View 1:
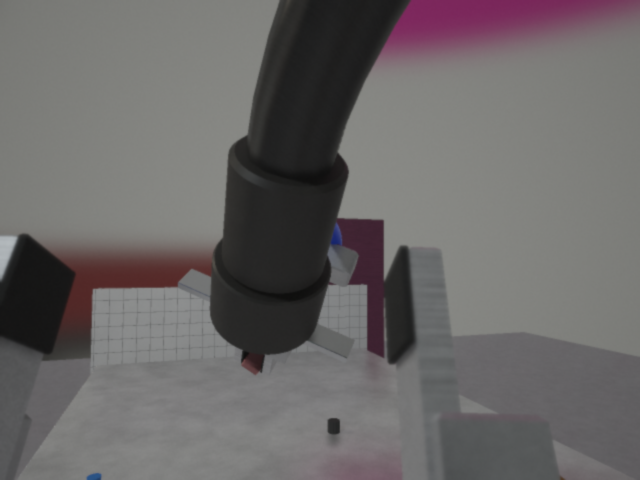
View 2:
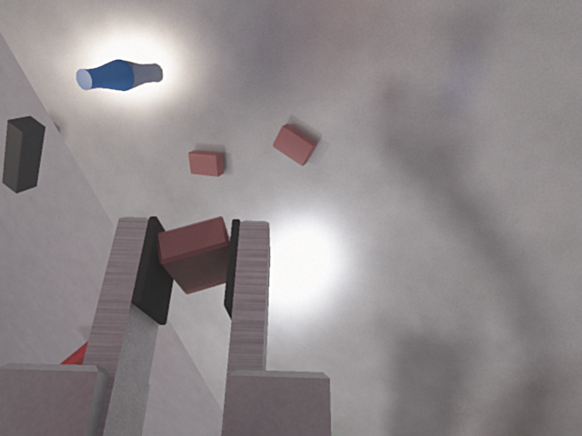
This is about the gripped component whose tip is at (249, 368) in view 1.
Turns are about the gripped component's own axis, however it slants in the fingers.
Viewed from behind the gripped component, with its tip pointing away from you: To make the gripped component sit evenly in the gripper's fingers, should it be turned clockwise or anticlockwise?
Clockwise
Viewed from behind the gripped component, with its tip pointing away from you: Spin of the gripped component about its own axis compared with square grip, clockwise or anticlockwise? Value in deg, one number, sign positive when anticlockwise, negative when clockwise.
19
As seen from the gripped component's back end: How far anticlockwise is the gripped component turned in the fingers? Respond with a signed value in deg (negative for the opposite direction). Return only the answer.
19
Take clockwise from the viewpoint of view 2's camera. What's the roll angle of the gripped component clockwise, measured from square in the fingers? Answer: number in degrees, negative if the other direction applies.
-19
